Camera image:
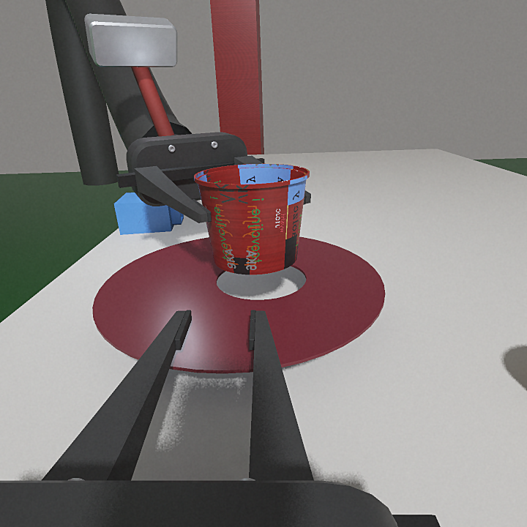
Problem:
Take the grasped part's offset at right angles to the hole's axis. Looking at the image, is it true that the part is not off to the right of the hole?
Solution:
Yes
